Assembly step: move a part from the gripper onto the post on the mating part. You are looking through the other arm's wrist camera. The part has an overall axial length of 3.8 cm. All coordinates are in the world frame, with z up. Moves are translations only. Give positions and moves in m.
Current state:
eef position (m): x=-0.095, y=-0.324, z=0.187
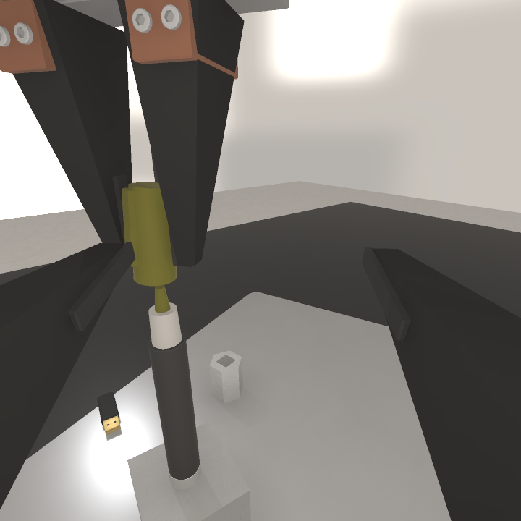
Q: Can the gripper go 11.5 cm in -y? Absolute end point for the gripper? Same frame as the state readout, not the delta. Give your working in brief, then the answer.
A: Now at x=-0.095, y=-0.324, z=0.187
Move by x=0.000, y=-0.115, z=0.000
x: -0.095 + 0.000 = -0.095
y: -0.324 - 0.115 = -0.439
z: 0.187 + 0.000 = 0.187
Final answer: x=-0.095, y=-0.439, z=0.187
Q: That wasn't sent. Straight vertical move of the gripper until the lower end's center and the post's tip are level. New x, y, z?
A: x=-0.095, y=-0.324, z=0.182
